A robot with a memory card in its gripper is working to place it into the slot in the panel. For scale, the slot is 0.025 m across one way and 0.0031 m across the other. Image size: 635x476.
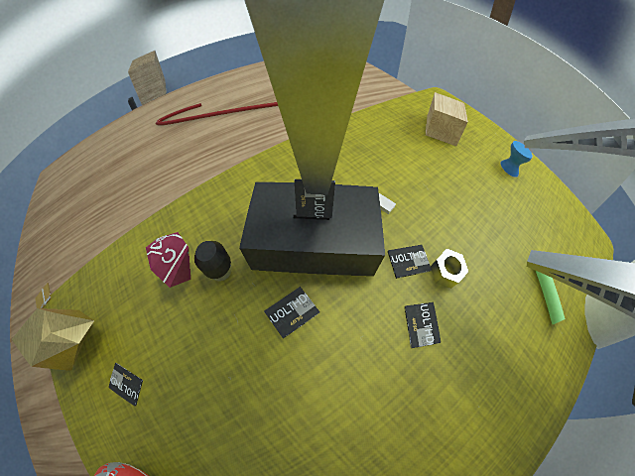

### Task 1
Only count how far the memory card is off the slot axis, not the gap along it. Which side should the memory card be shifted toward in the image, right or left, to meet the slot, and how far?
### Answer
Left, 2 mm
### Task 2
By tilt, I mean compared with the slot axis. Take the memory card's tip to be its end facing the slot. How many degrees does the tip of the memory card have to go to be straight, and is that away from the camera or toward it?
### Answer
6°, away from the camera
